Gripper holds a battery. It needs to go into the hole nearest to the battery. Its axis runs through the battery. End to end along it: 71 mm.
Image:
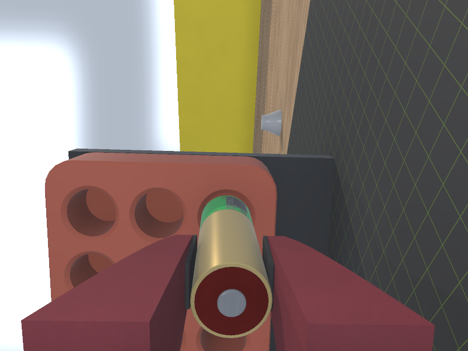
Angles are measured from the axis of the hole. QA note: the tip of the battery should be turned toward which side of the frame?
Right
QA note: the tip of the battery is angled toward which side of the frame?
Left
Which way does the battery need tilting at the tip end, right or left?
Right
